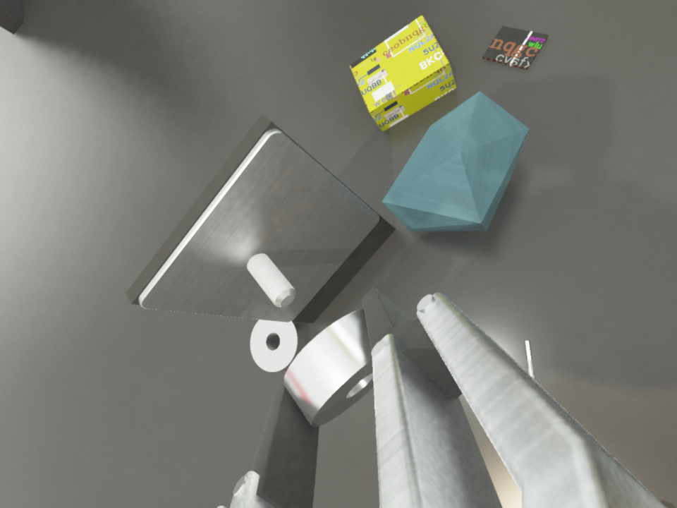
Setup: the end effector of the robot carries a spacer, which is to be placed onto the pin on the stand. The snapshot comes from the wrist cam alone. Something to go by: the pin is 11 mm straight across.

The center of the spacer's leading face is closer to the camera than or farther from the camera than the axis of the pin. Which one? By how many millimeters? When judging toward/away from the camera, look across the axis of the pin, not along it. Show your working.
Leading end at [331, 348], pin at [287, 300]
Gap along the axis ≈ 33.3 mm
Pushed straight on, it lands at [282, 287]
Its miss has a component of 13.4 px closer to the camera
Scale that way ≈ 1.17 px/mm
Offset = 13.4 / 1.17 = 11.5 mm
Final answer: closer, 11.5 mm

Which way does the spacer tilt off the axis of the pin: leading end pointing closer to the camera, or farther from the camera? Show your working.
If it were straight, the spacer would be seen about 71° from end-on
It's seen about 73° from end-on
Its back end leans 73 - 71 = 2° farther from the camera, so its leading end points closer to the camera
Final answer: closer

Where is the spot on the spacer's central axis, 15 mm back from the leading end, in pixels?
[357, 381]

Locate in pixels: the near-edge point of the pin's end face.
[285, 297]

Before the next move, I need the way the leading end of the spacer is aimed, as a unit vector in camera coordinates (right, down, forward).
[-0.61, -0.64, 0.46]

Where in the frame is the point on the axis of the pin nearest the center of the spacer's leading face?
[333, 359]

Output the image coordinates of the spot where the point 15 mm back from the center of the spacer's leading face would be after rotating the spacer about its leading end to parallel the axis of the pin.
[357, 380]
